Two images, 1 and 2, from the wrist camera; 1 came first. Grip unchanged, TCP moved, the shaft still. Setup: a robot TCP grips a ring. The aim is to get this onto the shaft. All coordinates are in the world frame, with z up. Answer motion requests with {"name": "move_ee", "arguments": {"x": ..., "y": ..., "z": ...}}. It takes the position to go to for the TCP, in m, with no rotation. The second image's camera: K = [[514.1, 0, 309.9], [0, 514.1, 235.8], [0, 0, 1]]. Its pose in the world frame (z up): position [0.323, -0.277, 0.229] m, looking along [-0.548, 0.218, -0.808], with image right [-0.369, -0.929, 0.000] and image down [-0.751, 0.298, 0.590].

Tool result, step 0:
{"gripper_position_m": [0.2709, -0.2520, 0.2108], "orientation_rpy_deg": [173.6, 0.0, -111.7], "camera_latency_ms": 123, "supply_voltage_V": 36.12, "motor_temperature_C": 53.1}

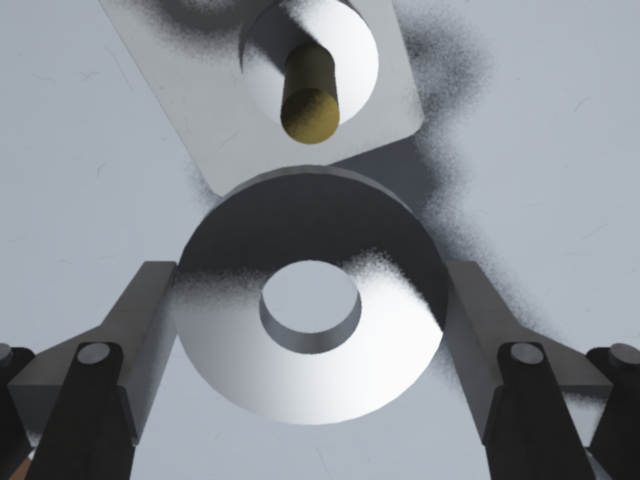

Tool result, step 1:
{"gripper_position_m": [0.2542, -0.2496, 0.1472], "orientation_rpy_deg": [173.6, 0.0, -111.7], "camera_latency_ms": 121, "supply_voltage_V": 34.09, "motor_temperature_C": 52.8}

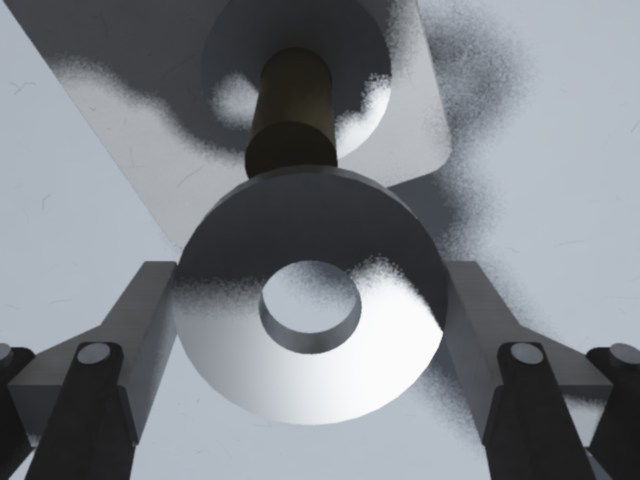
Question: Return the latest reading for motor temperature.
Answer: 52.8 C

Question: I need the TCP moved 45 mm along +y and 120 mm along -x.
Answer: {"name": "move_ee", "arguments": {"x": 0.1342, "y": -0.2046, "z": 0.1472}}
